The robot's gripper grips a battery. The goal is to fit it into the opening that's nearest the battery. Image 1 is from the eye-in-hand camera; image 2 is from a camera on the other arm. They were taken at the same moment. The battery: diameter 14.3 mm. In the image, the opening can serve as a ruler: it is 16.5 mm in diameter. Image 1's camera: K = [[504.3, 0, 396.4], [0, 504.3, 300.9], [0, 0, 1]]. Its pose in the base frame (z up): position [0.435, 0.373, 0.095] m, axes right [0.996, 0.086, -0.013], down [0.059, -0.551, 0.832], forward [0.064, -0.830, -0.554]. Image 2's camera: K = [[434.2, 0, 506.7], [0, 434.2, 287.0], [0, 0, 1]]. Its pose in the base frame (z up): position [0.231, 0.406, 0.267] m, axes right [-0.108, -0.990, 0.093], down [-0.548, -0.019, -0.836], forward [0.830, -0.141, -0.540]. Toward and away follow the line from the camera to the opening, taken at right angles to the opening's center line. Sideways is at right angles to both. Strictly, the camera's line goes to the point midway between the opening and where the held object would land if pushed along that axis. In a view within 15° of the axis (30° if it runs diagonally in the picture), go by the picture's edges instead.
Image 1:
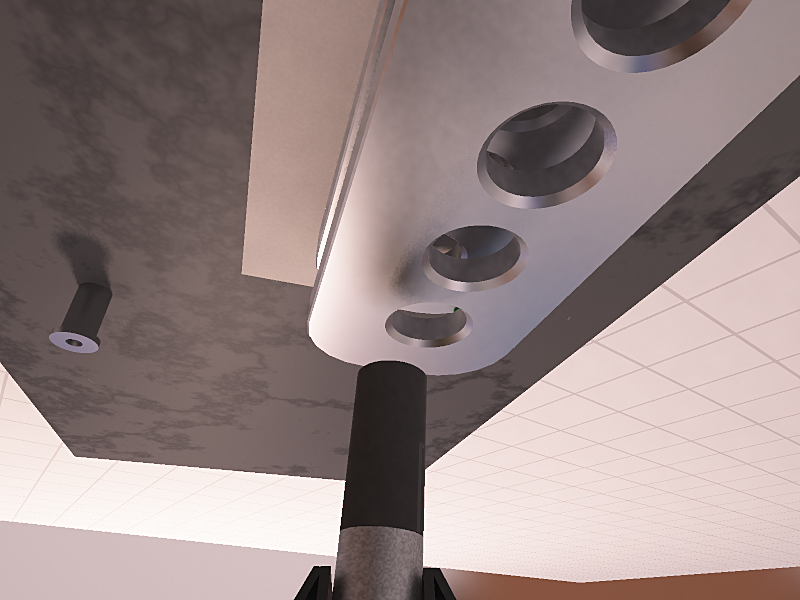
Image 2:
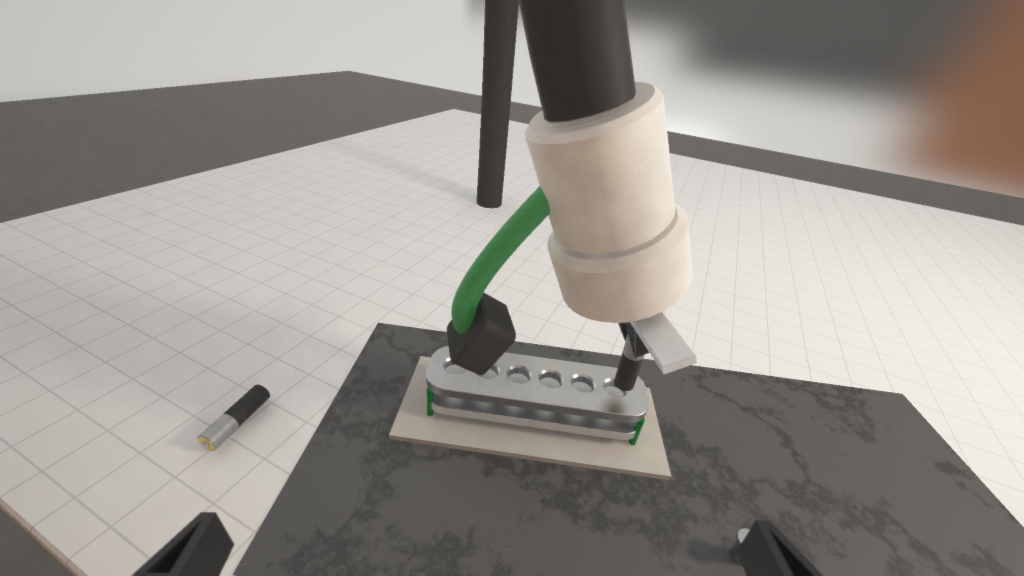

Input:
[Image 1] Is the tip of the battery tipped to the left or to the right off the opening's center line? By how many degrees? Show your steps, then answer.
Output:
Tip at [392, 376]
30 mm back along its center line: [381, 533]
If it were straight, that would be at [389, 535]
The difference has a component of 7.1 px to the left
At about 5.83 px/mm, that's 7.1 / 5.83 = 1.2 mm
Its back end leans asin(1.2 / 30) = 2° that way, so its tip points to the right
Final answer: Right, 2 degrees
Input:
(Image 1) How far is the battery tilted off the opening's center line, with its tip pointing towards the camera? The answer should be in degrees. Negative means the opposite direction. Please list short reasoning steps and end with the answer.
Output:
Tip at [392, 376]
30 mm back along its center line: [381, 533]
If it were straight, that would be at [389, 535]
The difference has a component of 1.4 px nearer to the camera
At about 1.02 px/mm, that's 1.4 / 1.02 = 1.4 mm
Its back end leans asin(1.4 / 30) = 3° that way, so its tip points further from the camera
Final answer: -3
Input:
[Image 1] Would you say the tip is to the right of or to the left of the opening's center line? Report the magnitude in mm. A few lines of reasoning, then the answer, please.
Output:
Tip at [392, 376], opening at [428, 326]
Gap along the axis ≈ 11.7 mm
Pushed straight in, it lands at [393, 327]
Its miss has a component of 35.6 px to the left
Scale that way ≈ 4.59 px/mm
Offset = 35.6 / 4.59 = 7.8 mm
Final answer: Left, 7.8 mm
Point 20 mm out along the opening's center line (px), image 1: [431, 414]
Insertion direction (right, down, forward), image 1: [0.01, -0.83, 0.55]
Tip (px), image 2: [623, 383]
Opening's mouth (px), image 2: [615, 387]
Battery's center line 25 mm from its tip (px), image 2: [631, 358]
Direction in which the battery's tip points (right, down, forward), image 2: [-0.06, 0.81, 0.58]
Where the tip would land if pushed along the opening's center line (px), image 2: [620, 395]
